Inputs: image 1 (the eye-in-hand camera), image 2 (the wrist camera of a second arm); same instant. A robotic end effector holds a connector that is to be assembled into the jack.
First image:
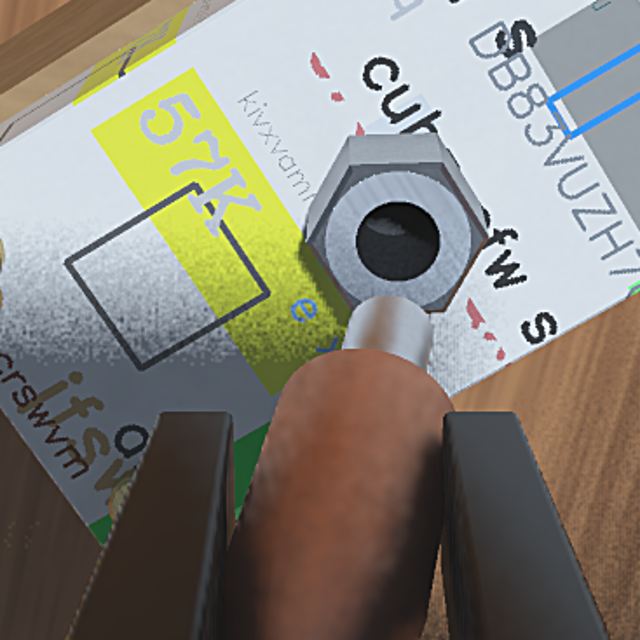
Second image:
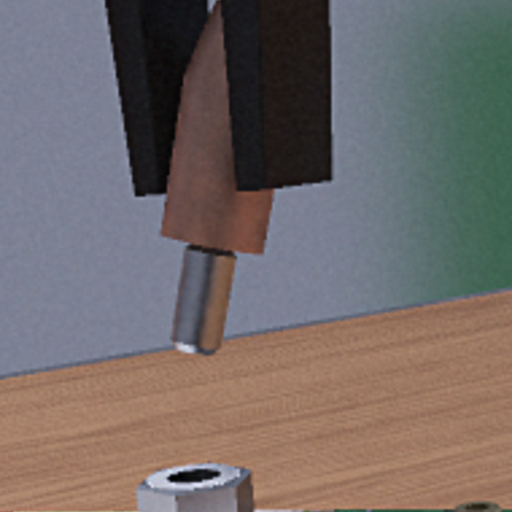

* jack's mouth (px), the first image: (398, 241)
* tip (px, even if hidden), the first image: (392, 325)
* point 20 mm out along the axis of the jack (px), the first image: (409, 343)
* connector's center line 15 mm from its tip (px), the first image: (356, 466)
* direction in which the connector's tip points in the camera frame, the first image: [0.16, -0.48, 0.86]
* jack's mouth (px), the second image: (193, 476)
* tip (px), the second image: (194, 351)
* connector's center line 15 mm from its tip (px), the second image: (218, 203)
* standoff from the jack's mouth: 13.4 mm
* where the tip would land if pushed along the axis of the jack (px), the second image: (206, 474)
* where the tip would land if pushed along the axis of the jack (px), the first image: (387, 258)
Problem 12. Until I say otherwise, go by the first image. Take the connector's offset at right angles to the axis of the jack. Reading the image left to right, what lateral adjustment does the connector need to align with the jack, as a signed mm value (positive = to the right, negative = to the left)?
+0.9 mm
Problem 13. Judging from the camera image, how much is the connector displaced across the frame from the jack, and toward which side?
0.9 mm toward the left
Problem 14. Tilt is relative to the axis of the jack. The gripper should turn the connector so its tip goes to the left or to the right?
So the tip goes to the left.
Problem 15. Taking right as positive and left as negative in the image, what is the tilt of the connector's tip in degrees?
11°
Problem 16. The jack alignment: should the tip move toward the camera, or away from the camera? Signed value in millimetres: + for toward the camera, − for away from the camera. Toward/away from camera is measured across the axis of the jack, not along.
1.2
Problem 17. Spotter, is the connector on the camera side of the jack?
No
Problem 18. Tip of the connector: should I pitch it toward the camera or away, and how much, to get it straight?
Away, 11°
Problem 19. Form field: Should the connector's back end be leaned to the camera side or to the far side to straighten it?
The back end should be leaned 11° to the camera side.
